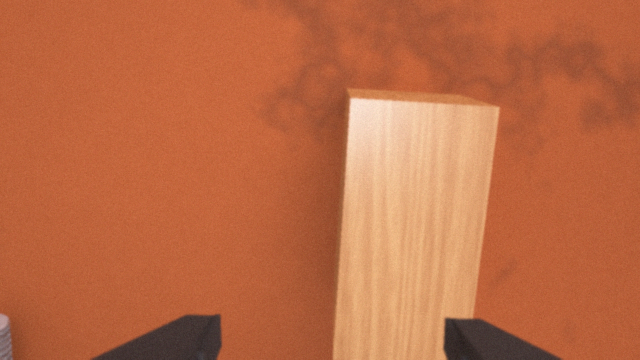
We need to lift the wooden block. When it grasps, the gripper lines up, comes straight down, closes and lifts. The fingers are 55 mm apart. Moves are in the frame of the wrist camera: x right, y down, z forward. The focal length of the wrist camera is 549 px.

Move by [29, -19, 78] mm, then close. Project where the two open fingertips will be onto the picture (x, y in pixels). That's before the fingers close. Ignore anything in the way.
[332, 226] and [474, 228]

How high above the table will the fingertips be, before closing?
31 mm

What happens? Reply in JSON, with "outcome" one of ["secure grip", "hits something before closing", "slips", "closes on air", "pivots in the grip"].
{"outcome": "secure grip"}

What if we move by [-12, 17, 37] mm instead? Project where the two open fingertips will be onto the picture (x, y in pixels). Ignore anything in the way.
[203, 352] and [377, 355]
